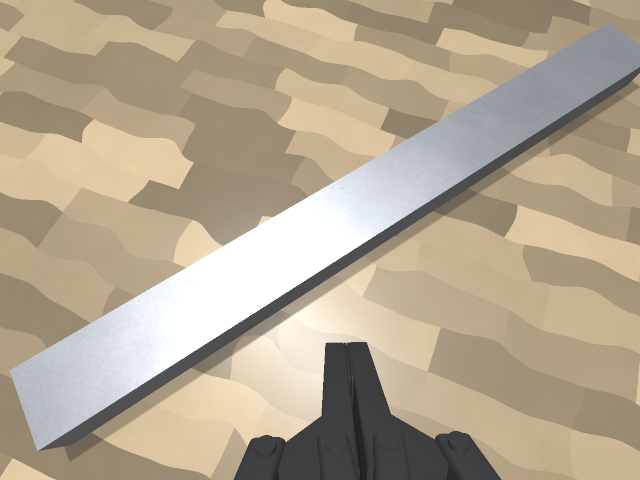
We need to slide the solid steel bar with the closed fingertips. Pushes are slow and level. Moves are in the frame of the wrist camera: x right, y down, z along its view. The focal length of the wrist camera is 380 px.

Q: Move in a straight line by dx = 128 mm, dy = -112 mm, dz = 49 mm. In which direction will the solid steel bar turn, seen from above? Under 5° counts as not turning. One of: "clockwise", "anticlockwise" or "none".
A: none
